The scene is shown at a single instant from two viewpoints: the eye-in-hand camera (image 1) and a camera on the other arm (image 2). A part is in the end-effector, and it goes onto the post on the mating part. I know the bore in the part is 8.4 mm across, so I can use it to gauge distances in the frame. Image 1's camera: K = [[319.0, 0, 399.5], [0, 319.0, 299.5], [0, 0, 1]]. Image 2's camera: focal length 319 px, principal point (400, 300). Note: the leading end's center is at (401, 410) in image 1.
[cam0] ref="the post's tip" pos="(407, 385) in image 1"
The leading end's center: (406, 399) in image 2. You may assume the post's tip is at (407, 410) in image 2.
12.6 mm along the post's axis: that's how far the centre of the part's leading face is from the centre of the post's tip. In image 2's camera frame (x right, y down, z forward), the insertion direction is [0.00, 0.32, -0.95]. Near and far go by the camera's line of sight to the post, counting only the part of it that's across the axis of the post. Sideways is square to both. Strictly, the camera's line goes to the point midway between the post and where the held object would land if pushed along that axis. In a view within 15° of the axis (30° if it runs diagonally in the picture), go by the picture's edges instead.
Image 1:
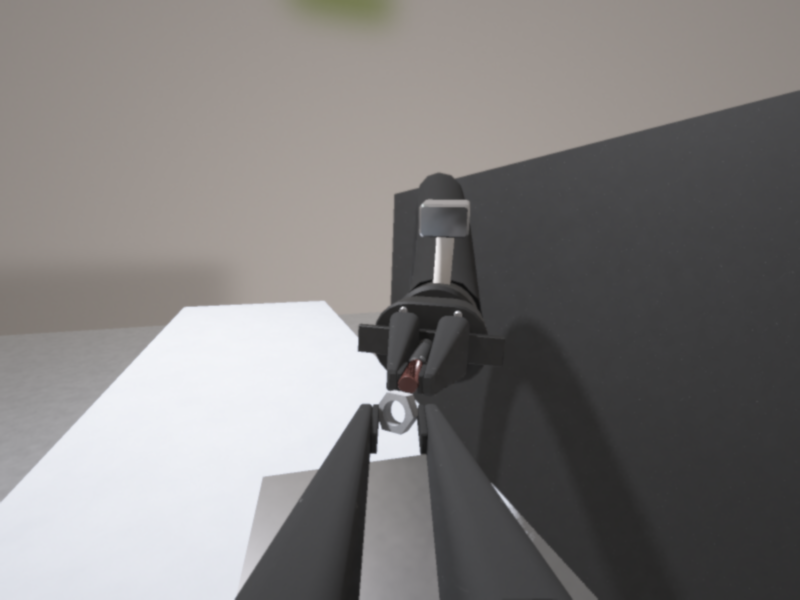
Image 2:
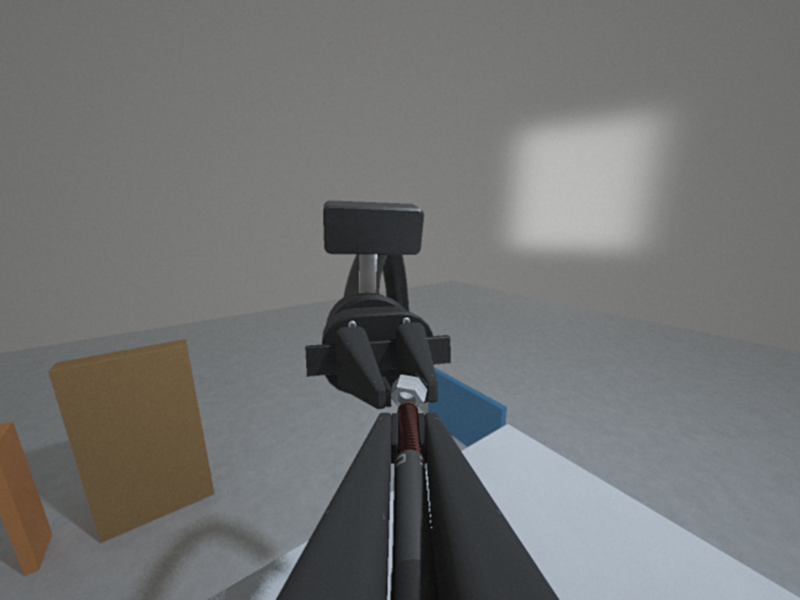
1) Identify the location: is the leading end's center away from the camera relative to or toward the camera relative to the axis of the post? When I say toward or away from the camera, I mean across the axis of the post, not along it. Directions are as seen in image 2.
Away
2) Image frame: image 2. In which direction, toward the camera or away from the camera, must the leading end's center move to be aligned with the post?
Toward
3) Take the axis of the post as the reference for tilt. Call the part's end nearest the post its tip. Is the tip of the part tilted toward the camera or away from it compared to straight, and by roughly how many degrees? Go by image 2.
Away from the camera, 15°
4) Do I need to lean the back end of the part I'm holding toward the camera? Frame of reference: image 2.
No.
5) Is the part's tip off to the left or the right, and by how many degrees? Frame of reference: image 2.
The left, 15°
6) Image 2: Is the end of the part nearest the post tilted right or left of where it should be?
left
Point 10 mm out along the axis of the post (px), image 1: (402, 395)
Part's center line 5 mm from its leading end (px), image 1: (395, 412)
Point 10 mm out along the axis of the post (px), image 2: (407, 393)
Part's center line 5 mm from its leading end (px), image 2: (408, 389)
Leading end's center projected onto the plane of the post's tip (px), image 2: (406, 420)
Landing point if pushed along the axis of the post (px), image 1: (407, 396)
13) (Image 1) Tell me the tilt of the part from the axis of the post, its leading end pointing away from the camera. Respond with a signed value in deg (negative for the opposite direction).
9
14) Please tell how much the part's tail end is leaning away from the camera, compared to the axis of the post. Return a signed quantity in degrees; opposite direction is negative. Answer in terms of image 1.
-9
